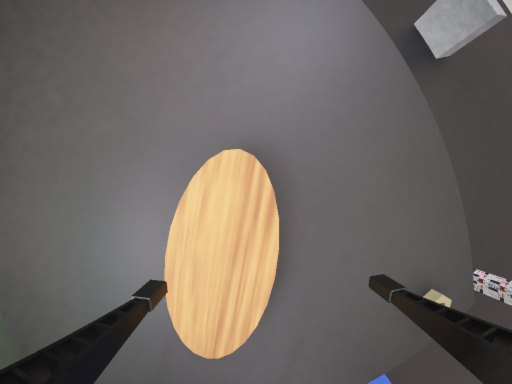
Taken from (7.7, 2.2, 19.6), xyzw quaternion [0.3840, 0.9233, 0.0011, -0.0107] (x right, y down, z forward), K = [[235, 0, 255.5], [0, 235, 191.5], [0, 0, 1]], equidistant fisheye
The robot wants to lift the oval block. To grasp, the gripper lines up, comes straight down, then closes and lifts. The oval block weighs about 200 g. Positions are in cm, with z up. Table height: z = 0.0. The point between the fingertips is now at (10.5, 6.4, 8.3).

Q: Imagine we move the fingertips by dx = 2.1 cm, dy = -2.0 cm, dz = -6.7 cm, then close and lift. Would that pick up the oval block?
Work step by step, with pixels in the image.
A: Open fingertips: (162, 254) and (296, 256)
Their height above the table: 1.5 cm
Way in: clear.
The fingers overlap it by 1.4 cm from their tips.
Width at the pads: 8.5 cm
Once gripped, the pads press on it about 5° from head-on.
Weight: about 200 g
Center of mass: (221, 262), 0.5 cm horizontally from the middle of where it's gripped
The pads can hold that.
Answer: Yes.

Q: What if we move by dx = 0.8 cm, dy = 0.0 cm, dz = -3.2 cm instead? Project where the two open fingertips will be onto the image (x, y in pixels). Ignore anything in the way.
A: (176, 276) and (339, 274)

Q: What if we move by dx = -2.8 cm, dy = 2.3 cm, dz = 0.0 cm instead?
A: (236, 283) and (418, 267)

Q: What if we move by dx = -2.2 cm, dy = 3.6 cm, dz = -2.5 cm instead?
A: (245, 290) and (399, 276)

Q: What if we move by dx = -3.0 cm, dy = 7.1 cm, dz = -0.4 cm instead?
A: (299, 329) and (441, 300)

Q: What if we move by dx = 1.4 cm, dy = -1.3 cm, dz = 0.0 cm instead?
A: (136, 284) and (337, 286)

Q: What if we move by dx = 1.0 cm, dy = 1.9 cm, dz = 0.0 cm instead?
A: (182, 321) and (373, 312)

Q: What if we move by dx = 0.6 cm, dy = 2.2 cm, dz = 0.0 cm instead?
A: (191, 320) and (381, 308)

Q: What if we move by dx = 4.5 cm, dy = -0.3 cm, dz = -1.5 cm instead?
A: (132, 314) and (302, 321)
